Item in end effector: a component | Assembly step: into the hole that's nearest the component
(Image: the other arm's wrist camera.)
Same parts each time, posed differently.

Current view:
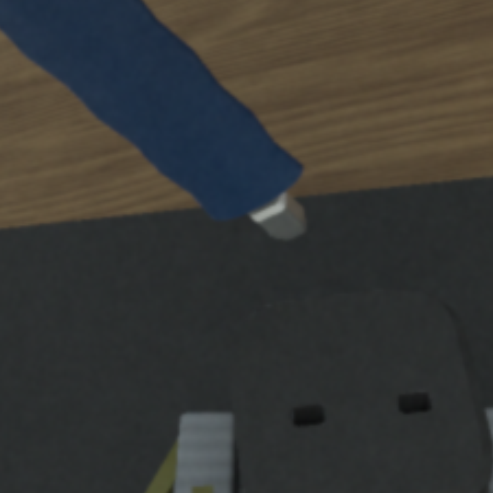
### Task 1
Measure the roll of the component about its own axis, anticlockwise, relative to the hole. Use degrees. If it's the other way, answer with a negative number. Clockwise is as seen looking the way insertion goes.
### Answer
-10.0
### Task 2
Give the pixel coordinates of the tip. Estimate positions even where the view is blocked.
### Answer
(295, 229)

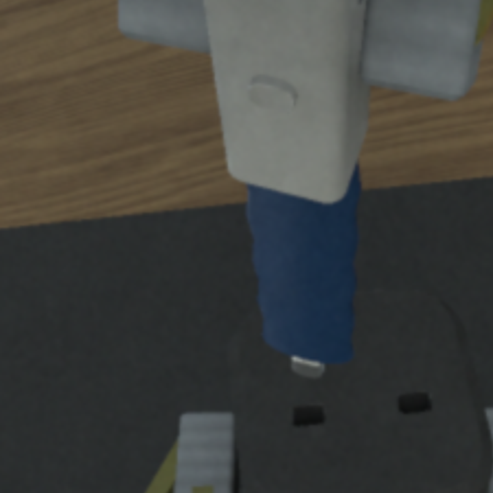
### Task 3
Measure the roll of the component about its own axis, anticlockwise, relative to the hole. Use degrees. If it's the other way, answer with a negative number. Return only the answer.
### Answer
-23.7
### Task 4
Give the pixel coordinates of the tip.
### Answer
(309, 370)

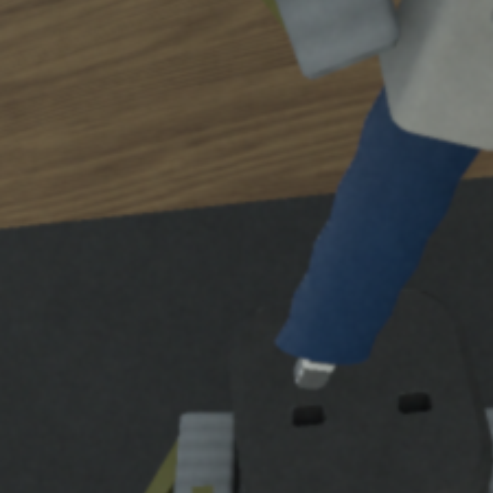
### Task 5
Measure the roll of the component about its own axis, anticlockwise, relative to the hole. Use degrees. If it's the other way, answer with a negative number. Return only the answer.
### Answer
-1.1
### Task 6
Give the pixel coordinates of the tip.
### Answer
(306, 382)

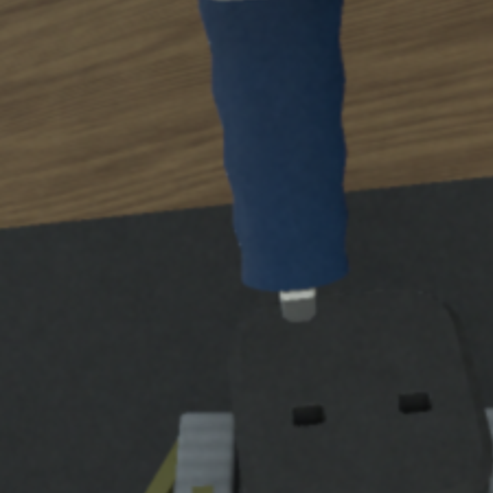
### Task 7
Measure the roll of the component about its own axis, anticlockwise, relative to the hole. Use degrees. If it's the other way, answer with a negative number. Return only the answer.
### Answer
0.0
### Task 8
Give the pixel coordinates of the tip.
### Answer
(299, 315)

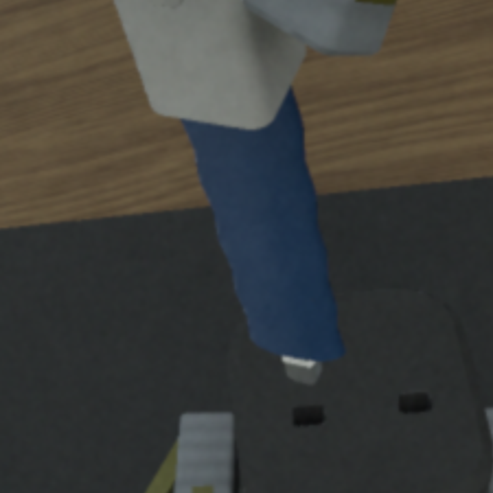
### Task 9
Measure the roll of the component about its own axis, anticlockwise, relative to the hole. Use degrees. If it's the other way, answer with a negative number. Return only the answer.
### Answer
-26.9
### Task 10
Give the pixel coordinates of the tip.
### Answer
(306, 377)

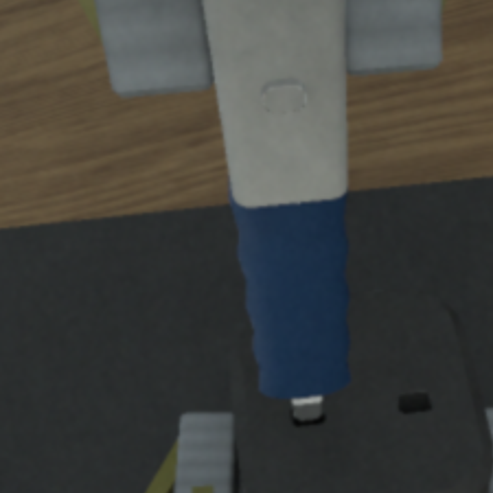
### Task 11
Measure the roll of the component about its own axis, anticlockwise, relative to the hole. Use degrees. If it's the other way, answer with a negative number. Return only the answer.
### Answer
0.0
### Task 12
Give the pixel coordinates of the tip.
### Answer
(308, 414)

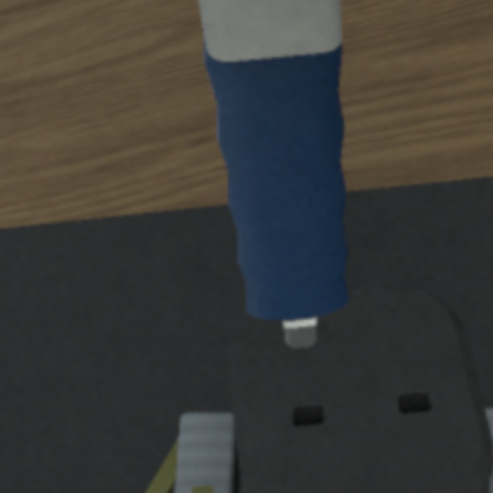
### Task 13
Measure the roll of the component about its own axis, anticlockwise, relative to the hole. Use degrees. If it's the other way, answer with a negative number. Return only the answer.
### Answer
0.0
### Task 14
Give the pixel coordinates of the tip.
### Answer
(301, 341)

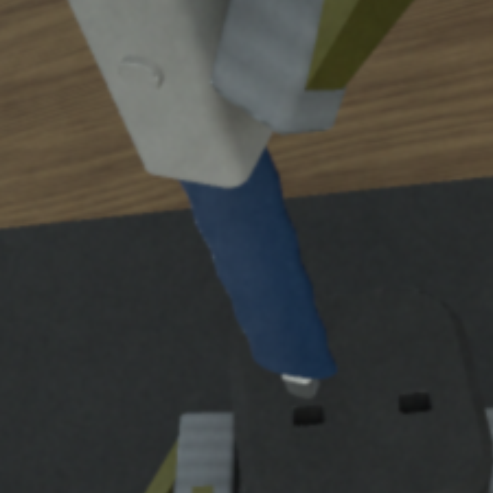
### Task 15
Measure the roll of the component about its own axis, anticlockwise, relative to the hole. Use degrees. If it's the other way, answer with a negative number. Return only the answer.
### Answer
-29.5
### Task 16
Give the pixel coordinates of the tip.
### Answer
(305, 392)
